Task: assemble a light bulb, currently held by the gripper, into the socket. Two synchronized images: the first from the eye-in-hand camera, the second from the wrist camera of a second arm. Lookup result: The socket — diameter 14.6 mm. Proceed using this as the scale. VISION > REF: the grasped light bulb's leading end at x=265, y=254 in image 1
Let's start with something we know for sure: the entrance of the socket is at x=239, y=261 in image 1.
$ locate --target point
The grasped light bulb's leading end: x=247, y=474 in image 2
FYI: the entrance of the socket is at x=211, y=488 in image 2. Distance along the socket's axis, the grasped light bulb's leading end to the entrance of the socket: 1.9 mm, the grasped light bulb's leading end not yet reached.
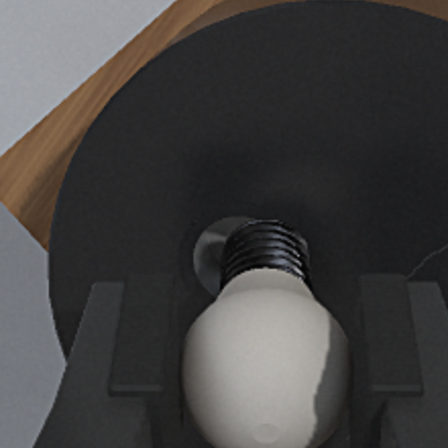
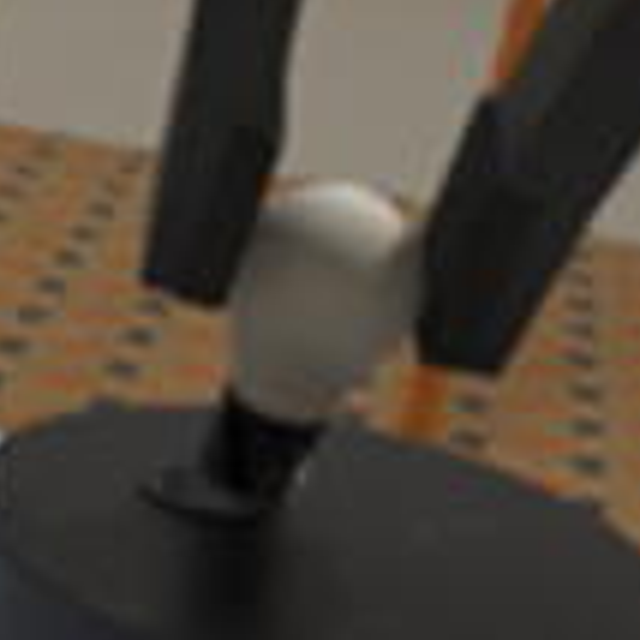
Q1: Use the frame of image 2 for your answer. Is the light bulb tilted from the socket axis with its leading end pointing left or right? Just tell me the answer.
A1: Left
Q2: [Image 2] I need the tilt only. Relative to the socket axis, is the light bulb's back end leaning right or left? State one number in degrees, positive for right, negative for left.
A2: +7
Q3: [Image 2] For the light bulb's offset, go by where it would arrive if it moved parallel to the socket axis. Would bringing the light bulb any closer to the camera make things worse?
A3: No
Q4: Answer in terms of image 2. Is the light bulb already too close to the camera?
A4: No
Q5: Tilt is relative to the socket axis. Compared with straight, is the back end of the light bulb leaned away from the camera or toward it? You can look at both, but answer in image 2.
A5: Toward the camera
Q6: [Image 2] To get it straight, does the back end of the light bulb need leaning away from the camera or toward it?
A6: Away from the camera
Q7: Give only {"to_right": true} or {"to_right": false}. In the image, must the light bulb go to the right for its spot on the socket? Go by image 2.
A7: {"to_right": false}
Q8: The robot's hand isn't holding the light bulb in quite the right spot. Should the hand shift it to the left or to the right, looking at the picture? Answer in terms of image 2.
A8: It should shift it to the left.
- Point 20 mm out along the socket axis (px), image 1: x=222, y=307
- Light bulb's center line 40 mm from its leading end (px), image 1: x=265, y=427
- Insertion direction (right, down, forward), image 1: [0.10, -0.39, 0.92]
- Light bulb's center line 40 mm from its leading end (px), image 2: x=353, y=209
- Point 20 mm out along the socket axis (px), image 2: x=244, y=341
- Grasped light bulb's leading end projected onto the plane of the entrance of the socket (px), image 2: x=244, y=488
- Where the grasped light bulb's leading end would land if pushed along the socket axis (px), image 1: x=267, y=250
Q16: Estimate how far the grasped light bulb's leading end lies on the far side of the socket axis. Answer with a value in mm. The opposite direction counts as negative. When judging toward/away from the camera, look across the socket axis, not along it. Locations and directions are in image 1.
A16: -3.2
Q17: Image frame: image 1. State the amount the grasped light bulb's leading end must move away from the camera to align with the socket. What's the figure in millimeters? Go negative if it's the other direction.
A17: +3.2
